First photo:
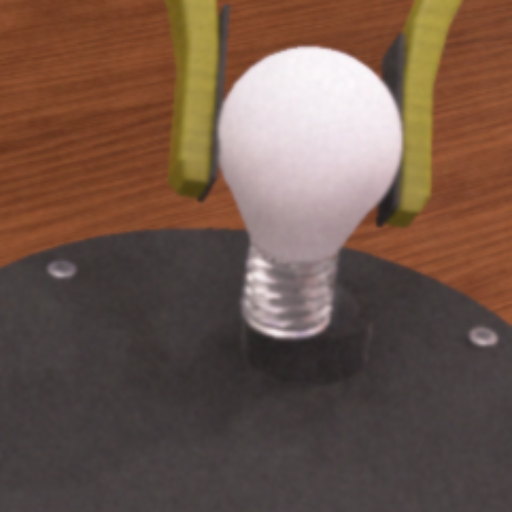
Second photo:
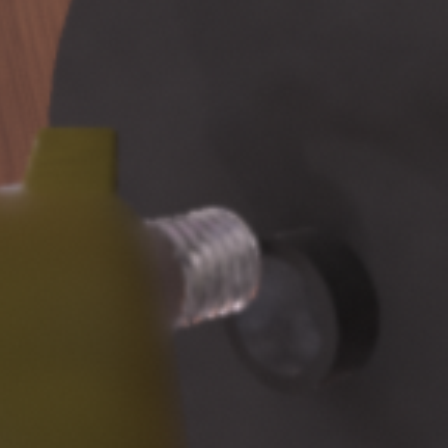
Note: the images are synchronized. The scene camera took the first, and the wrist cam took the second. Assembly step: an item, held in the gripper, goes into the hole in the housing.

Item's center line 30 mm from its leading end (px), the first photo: (312, 114)
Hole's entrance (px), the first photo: (310, 303)
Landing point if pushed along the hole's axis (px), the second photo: (238, 255)
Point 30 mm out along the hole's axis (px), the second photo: (53, 383)

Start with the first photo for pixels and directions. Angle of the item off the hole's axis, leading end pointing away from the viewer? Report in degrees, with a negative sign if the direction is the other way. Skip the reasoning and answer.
0
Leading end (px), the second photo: (226, 258)
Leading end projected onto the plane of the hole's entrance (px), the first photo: (282, 328)
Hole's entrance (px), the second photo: (275, 315)
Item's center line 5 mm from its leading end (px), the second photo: (194, 266)
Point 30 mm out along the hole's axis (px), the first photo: (339, 105)
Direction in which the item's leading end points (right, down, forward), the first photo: [-0.14, 0.92, 0.37]

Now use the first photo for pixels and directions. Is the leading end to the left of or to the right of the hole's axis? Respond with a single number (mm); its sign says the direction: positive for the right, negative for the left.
-3.2

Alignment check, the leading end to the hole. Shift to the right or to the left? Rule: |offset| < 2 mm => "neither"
Right

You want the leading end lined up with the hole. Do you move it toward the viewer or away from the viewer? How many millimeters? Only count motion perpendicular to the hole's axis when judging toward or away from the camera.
Away, 7.5 mm
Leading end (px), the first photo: (284, 316)
